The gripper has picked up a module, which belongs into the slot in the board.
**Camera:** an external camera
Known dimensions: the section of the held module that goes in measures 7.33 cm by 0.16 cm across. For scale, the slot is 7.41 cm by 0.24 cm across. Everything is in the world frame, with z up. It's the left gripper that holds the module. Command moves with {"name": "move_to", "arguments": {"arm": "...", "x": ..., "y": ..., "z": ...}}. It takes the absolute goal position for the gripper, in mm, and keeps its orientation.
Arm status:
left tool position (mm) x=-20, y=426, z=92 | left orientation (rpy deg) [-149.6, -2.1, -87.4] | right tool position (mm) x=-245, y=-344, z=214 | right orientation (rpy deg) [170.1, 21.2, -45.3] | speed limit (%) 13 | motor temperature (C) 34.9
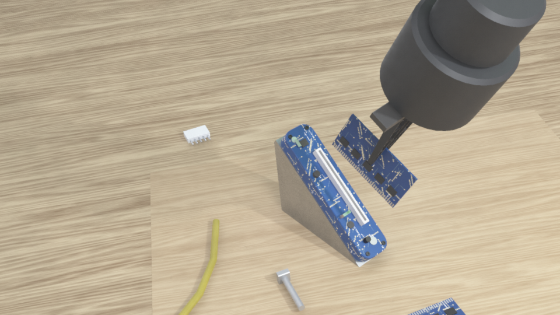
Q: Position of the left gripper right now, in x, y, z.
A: x=-20, y=426, z=92
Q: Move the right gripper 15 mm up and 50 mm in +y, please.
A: {"name": "move_to", "arguments": {"arm": "right", "x": -245, "y": -294, "z": 229}}
